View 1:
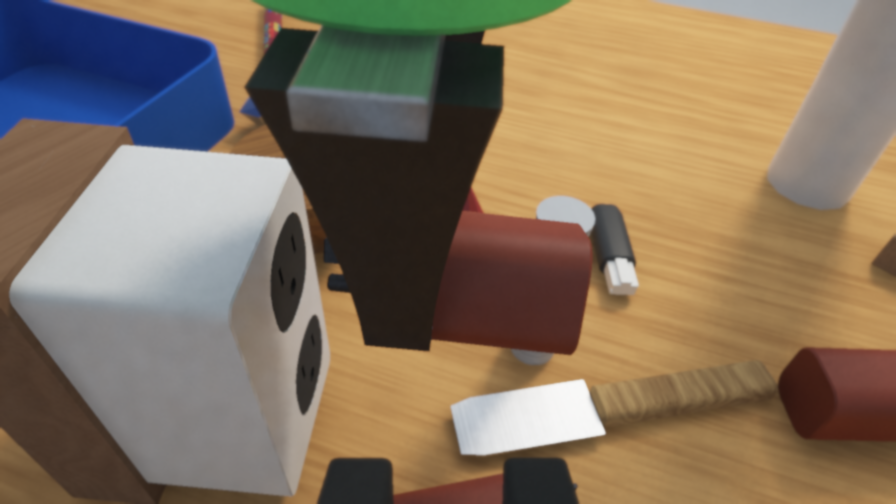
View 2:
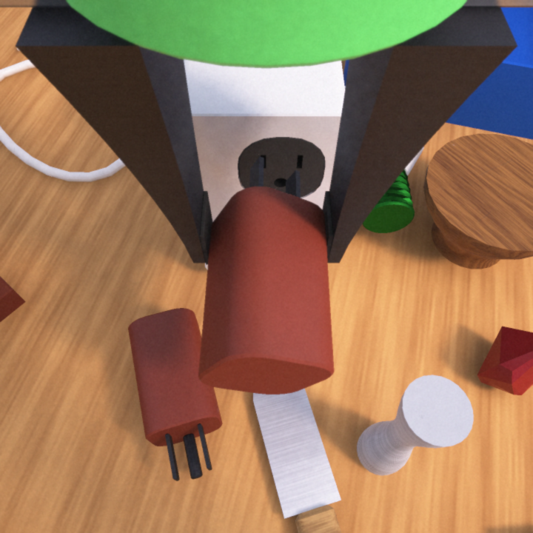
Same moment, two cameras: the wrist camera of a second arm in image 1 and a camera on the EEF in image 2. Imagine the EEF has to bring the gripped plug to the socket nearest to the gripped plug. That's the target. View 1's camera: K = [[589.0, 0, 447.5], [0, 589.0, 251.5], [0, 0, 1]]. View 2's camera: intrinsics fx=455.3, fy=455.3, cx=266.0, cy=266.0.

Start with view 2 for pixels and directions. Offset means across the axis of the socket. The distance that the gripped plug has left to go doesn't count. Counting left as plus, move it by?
-4.7 mm

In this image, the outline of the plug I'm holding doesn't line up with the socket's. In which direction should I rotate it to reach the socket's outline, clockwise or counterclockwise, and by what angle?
Counterclockwise, 28°.

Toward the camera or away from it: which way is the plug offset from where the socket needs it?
Toward
